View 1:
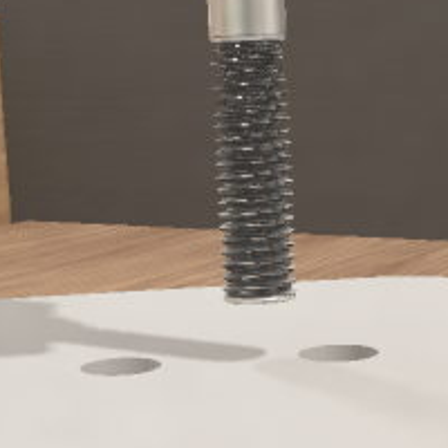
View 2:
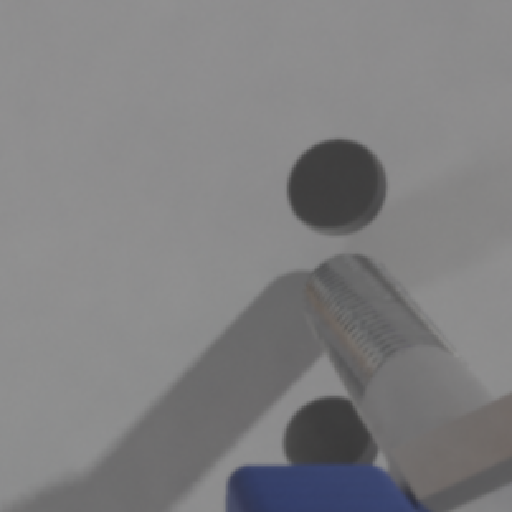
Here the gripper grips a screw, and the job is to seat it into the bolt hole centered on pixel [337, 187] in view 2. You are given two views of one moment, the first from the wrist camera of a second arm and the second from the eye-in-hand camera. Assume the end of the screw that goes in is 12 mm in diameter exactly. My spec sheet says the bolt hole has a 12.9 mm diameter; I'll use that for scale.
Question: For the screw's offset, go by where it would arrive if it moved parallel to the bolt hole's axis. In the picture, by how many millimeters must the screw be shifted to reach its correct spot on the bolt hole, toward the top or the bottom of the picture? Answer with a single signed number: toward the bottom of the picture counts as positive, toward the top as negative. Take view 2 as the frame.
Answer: -12.2 mm
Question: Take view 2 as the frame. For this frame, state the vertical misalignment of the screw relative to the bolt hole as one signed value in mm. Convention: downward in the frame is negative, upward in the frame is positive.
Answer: -12.2 mm
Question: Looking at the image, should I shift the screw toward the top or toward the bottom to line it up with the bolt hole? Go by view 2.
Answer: Shift it toward the top of the image.
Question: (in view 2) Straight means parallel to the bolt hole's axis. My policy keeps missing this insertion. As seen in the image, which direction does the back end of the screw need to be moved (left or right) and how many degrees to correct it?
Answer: Right, 2.2 degrees
